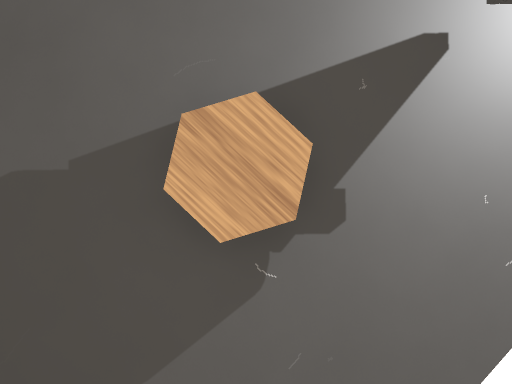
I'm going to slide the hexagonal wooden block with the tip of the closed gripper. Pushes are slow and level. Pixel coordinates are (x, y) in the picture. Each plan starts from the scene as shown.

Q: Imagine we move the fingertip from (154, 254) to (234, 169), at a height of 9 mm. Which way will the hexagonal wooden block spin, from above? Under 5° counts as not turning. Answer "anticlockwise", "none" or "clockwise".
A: none

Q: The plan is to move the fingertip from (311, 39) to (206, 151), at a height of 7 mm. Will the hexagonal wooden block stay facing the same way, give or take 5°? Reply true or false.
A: false

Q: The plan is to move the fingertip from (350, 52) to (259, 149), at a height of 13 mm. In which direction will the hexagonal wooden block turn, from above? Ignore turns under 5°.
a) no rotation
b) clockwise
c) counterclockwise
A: a
